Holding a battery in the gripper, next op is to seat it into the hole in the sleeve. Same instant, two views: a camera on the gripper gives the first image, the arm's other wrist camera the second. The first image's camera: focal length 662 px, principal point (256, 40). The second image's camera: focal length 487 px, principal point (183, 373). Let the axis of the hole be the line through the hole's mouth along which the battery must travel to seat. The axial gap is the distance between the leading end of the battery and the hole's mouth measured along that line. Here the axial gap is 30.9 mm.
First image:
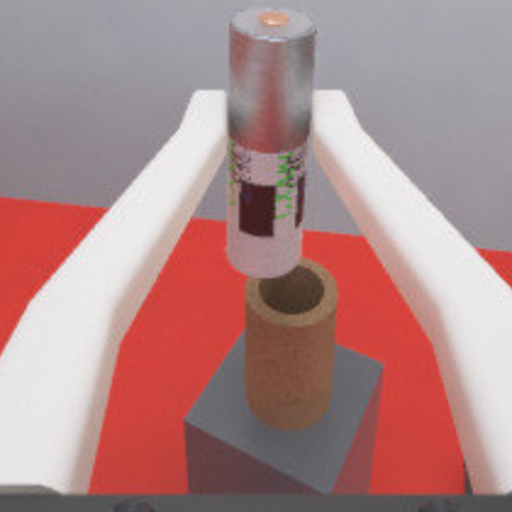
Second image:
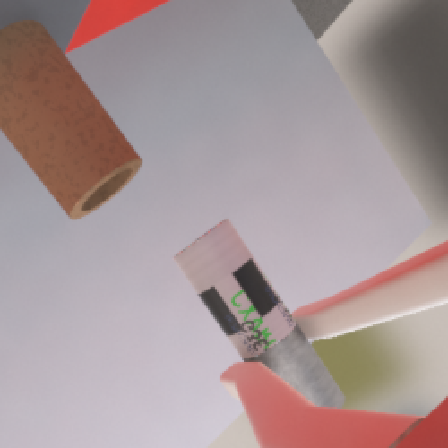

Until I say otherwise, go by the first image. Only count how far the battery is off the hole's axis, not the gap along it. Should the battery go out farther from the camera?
Yes
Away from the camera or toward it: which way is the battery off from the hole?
toward
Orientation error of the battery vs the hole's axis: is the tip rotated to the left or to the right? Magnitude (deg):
2° left
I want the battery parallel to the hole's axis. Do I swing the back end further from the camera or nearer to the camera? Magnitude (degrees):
2° nearer
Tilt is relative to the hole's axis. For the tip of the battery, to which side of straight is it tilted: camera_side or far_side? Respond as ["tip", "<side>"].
["tip", "camera_side"]
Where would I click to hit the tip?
(263, 252)
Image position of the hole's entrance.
(291, 288)
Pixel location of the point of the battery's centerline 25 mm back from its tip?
(266, 178)
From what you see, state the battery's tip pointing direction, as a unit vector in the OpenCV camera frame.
[-0.03, 0.92, 0.39]
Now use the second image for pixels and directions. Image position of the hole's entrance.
(106, 190)
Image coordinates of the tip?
(199, 237)
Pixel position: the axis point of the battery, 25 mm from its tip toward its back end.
(243, 303)
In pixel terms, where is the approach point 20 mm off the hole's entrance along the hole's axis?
(144, 240)
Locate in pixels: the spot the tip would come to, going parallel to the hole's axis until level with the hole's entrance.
(137, 153)
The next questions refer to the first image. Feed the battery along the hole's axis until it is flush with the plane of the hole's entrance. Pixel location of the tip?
(262, 331)
